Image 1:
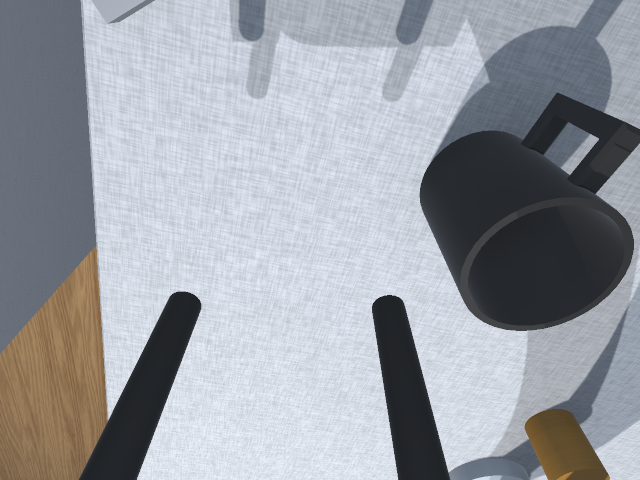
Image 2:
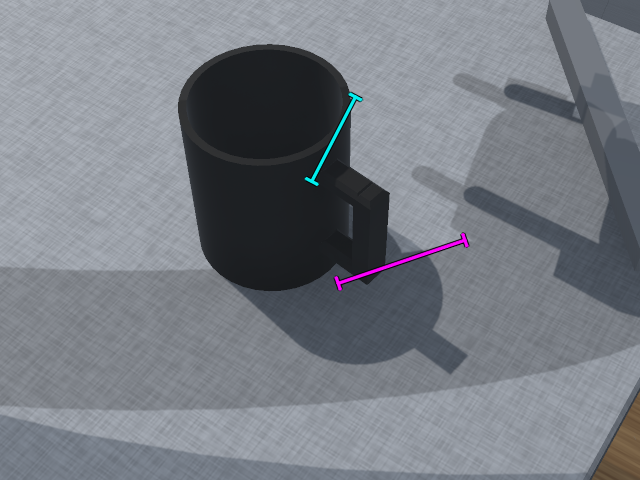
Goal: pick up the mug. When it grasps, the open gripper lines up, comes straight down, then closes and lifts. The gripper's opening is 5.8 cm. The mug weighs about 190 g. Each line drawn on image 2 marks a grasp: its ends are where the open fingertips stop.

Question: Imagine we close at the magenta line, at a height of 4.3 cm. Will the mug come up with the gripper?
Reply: No.
